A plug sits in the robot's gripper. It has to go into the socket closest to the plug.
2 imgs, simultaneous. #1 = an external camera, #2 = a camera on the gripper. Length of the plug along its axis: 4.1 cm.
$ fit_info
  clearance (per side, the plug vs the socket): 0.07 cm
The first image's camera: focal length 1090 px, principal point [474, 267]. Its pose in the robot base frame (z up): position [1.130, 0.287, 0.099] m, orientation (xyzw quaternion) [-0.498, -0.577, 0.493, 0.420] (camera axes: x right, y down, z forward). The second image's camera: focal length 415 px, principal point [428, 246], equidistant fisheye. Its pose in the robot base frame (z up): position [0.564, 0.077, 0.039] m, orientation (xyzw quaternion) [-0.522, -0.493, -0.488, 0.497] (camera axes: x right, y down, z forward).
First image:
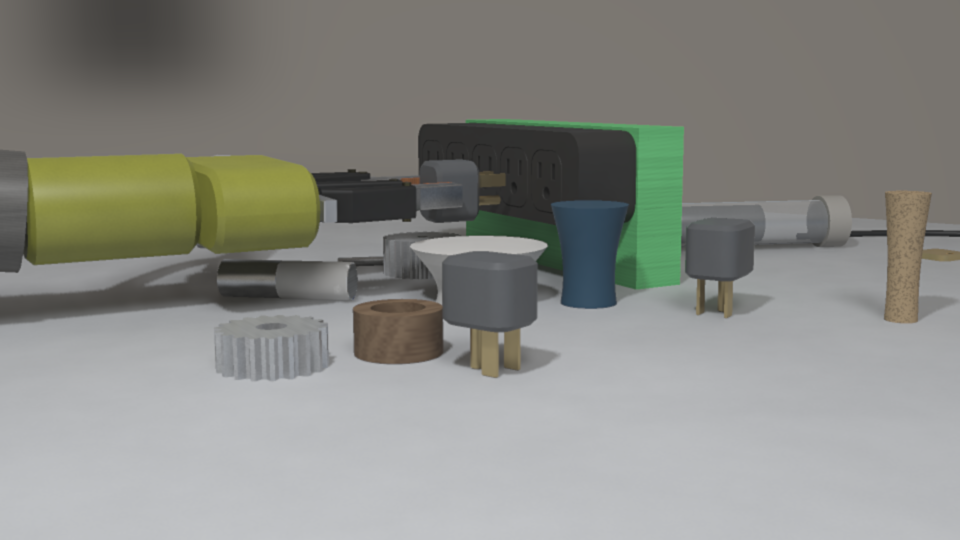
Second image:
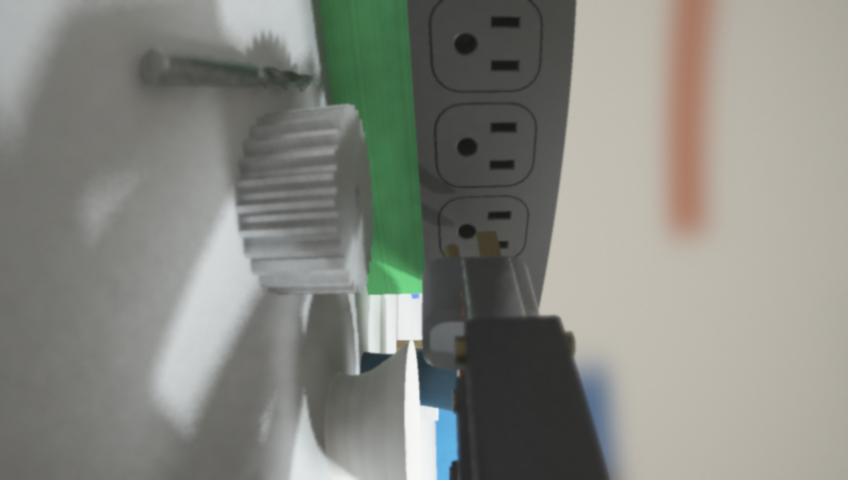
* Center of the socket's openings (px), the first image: [513, 177]
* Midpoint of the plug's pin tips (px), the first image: [499, 188]
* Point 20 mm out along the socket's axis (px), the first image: [480, 178]
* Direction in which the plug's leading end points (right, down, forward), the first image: [0.88, -0.08, 0.46]
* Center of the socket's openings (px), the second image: [483, 231]
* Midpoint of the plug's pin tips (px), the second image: [469, 248]
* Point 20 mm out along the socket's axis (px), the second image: [490, 269]
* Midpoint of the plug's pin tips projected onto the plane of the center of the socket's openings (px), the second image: [467, 232]
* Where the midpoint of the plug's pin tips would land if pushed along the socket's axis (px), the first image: [513, 187]

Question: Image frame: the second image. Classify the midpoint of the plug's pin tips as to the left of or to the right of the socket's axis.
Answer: Left

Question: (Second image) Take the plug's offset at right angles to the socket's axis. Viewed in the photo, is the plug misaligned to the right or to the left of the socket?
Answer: Left

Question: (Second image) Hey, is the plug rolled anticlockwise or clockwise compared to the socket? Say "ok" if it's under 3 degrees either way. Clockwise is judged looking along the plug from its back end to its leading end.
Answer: ok
